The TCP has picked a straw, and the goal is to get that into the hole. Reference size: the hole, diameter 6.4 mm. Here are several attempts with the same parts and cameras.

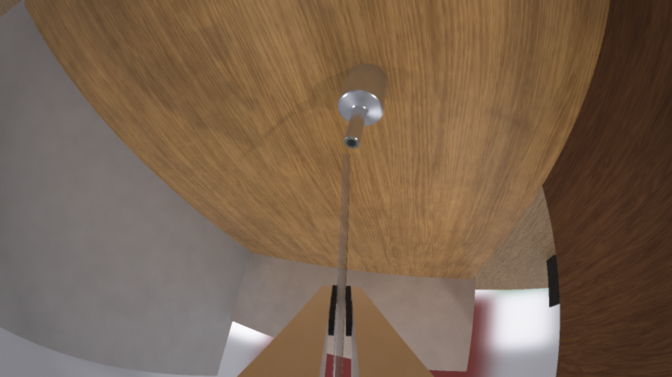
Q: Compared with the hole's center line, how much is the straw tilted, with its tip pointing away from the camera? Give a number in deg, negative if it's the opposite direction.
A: -6
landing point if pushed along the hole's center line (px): x=349, y=143
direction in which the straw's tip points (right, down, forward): [0.05, -0.90, 0.44]

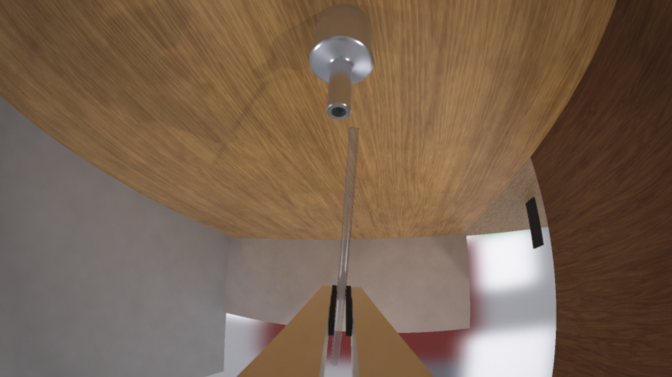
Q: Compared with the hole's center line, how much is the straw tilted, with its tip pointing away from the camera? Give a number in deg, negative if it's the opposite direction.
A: -29
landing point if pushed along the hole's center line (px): x=354, y=122
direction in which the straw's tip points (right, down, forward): [0.07, -0.99, -0.10]

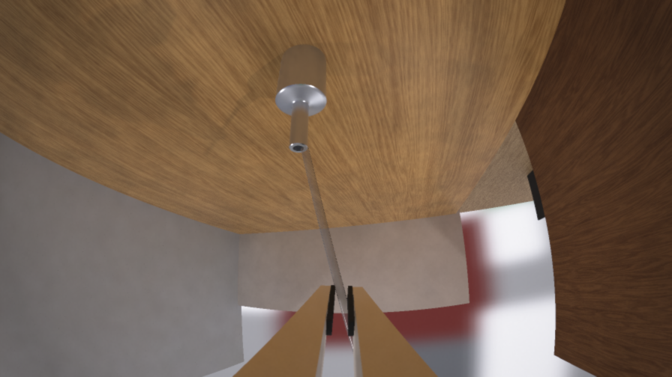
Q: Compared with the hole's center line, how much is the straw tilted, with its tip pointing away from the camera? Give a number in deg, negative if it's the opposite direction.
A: -3
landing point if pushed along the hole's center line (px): x=304, y=144
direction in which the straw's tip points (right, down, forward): [-0.25, -0.93, 0.27]

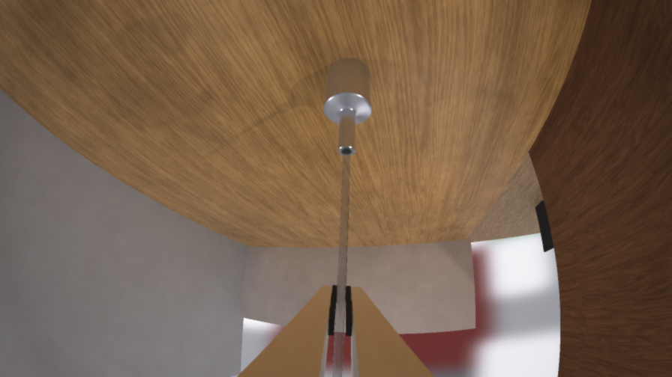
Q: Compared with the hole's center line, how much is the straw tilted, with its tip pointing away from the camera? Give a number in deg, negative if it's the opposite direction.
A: 0
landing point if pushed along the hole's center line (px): x=346, y=151
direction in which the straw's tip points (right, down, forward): [0.05, -0.90, 0.44]

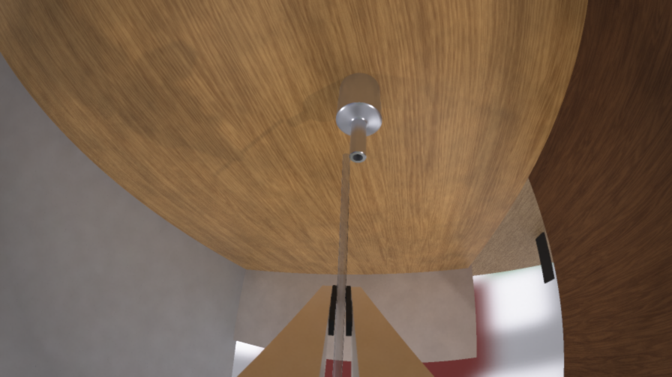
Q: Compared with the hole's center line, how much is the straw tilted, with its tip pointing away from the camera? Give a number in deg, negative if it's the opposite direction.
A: -8
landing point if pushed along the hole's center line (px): x=346, y=152
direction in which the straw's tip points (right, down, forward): [0.05, -0.90, 0.44]
